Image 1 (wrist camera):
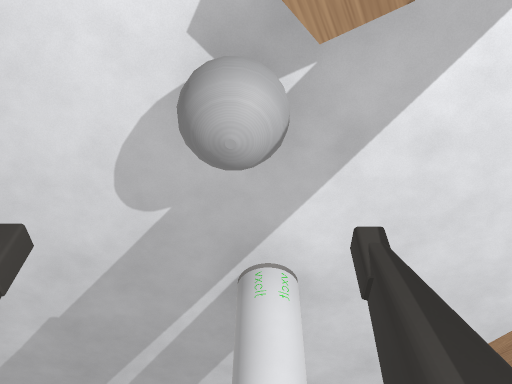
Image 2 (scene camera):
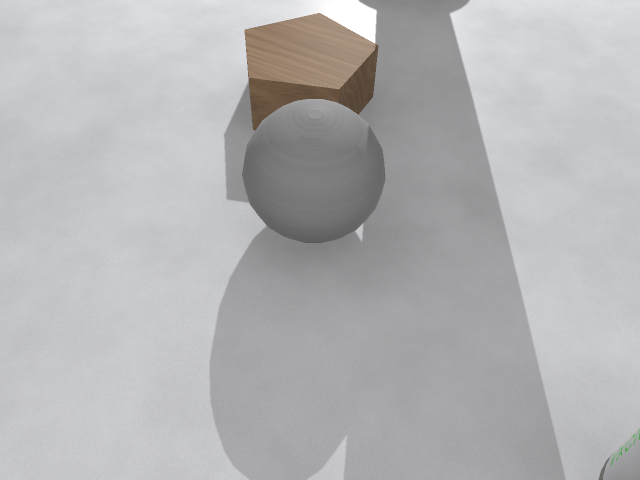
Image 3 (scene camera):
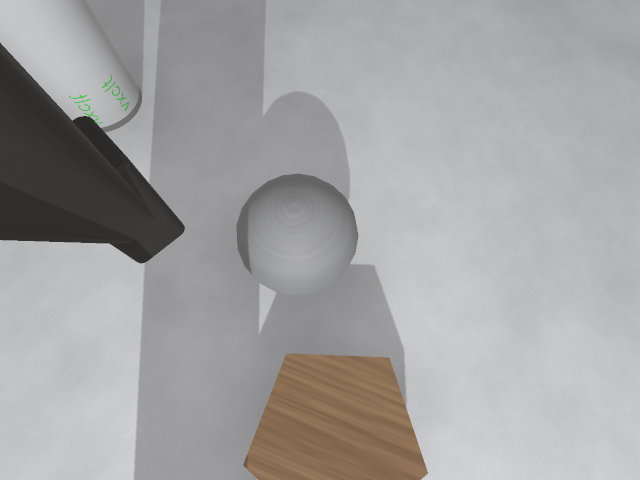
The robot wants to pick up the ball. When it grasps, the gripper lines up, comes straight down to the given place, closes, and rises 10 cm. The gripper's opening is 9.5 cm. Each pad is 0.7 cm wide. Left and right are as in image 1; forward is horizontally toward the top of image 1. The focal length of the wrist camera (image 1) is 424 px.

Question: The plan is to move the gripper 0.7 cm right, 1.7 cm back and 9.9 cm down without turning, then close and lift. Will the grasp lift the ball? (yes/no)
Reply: no
